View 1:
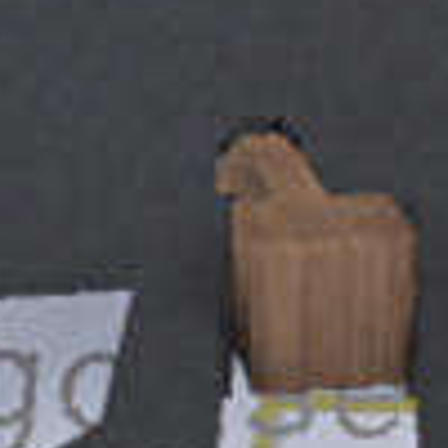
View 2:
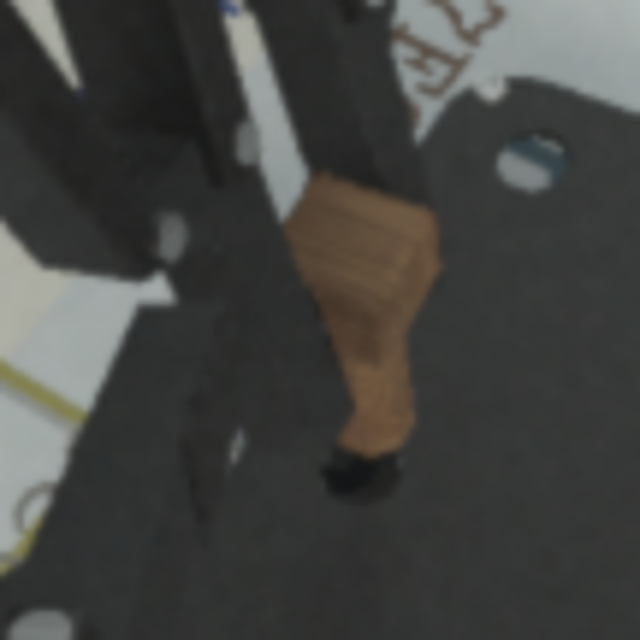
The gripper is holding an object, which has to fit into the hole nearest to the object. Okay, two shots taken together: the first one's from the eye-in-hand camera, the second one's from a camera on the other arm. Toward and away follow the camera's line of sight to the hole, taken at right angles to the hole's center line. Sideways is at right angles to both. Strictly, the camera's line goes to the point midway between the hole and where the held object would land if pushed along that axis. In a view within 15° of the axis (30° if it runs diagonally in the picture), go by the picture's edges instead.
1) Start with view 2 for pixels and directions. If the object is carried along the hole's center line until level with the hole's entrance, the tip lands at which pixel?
(378, 457)
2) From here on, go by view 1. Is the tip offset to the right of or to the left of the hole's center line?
left
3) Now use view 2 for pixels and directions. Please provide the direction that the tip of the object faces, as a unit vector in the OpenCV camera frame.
[-0.04, 0.55, 0.83]
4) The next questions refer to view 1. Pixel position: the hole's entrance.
(264, 160)
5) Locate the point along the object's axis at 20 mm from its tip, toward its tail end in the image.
(289, 233)
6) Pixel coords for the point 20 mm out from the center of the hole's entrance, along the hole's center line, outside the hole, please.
(295, 210)
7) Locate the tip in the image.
(259, 176)
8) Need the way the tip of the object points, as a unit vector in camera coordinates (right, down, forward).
[-0.19, -0.28, 0.94]
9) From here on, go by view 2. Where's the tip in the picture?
(372, 420)
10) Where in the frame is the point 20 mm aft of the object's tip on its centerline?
(360, 344)
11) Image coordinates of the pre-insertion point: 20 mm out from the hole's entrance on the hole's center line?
(347, 401)
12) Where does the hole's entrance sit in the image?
(360, 469)
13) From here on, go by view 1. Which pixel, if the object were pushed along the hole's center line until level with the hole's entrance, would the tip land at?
(244, 149)
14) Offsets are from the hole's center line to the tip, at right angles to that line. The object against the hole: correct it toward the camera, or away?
away
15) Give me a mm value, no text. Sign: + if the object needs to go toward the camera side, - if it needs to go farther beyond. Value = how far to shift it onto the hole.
-2.6
